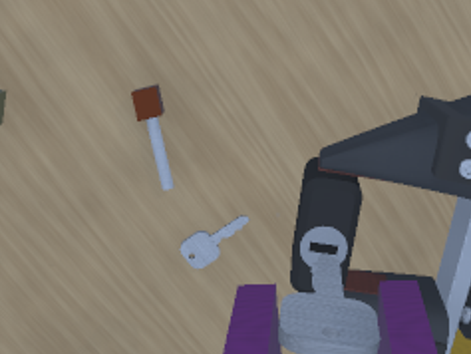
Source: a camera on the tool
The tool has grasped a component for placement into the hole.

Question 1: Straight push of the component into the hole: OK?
Yes. It's lined up and straight, so guide it straight in.
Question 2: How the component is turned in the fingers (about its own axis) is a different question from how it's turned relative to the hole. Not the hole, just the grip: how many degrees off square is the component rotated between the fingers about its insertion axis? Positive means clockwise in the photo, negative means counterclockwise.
11°
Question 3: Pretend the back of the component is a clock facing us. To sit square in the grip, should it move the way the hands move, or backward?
It should move backward, 11°.
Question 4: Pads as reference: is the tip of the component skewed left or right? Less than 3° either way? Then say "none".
none
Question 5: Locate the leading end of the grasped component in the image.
[324, 258]
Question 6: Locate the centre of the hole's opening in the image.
[323, 248]
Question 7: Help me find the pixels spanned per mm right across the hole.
3.5
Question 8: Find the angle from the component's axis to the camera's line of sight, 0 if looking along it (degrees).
23°
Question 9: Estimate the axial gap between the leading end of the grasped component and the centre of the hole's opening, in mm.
6.8 mm
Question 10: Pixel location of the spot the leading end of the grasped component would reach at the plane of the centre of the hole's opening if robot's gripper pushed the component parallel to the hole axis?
[324, 248]
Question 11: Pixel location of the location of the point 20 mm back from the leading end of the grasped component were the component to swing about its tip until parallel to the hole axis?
[326, 290]
